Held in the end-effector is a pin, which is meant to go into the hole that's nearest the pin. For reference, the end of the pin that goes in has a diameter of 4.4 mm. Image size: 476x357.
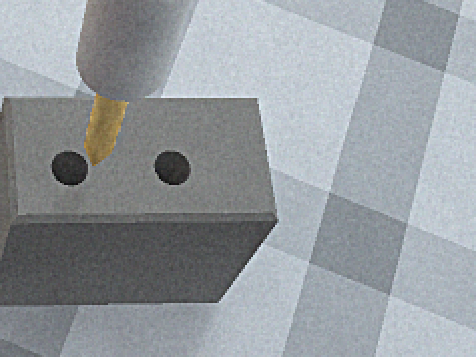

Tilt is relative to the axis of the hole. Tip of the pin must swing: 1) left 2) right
1
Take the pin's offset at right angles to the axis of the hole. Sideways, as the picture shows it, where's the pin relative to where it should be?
Too far right
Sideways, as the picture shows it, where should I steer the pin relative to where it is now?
Further left
